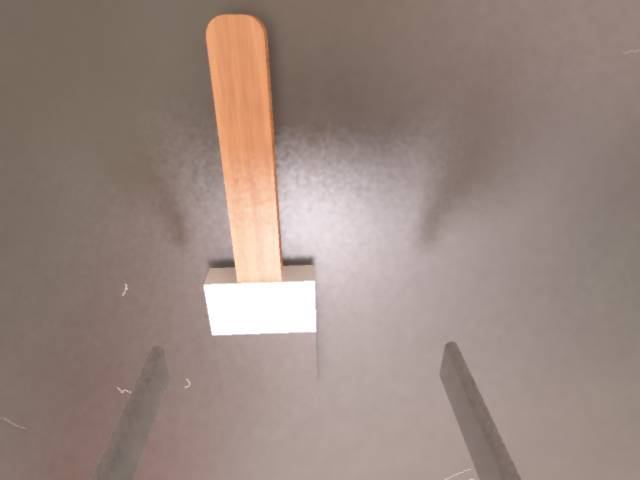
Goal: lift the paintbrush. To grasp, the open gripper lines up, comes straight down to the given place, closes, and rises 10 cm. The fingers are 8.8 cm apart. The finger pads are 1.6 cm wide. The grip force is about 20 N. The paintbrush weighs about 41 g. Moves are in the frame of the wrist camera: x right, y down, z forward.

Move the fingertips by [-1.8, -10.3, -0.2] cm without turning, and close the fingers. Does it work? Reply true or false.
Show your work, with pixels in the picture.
Open fingertips: [108, 36] and [386, 38]
Their height above the table: 0.8 cm
Way in: clear.
The fingers overlap it by 0.4 cm from their tips.
Width at the pads: 1.7 cm
Once gripped, the pads press on it head-on.
Weight: about 41 g
Center of mass: [261, 280], 9.3 cm horizontally from the middle of where it's gripped
The pads can hold that.
Answer: true
